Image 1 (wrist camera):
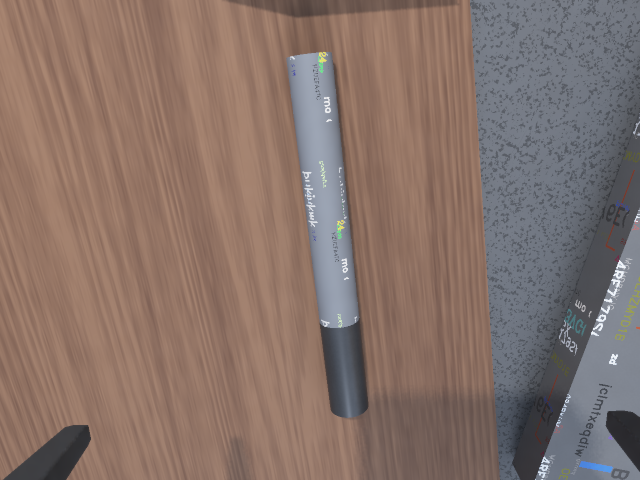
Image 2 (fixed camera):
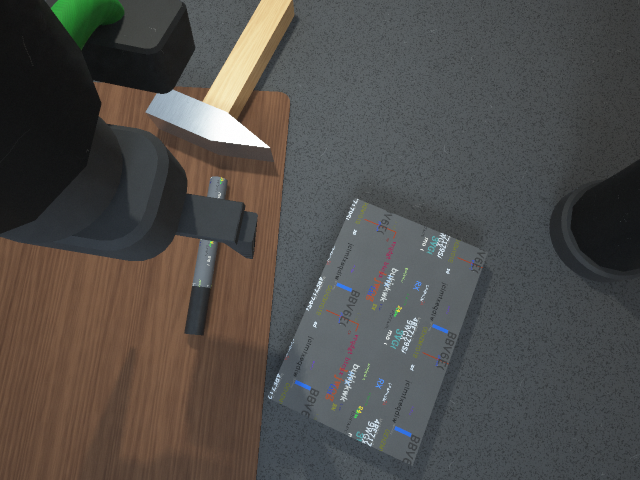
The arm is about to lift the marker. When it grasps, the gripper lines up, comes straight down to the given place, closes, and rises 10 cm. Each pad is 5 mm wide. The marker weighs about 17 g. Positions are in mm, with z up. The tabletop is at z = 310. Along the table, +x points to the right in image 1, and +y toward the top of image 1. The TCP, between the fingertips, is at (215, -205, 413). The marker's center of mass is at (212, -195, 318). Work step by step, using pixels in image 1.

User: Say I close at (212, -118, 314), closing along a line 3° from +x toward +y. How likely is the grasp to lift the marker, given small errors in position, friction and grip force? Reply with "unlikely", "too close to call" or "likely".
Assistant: Open fingertips: (179, 41) and (487, 26)
Their height above the table: 4 mm
Way in: clear.
Between the pads: nothing. They close 4 mm to the side of it.
Answer: unlikely
